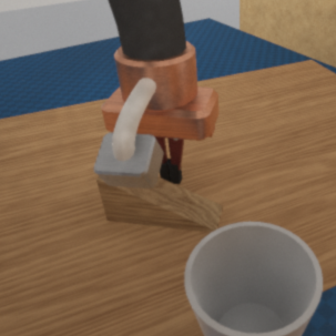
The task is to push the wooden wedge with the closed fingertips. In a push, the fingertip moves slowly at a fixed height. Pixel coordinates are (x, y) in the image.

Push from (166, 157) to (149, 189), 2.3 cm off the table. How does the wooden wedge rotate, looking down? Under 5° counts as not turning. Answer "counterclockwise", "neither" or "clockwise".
neither
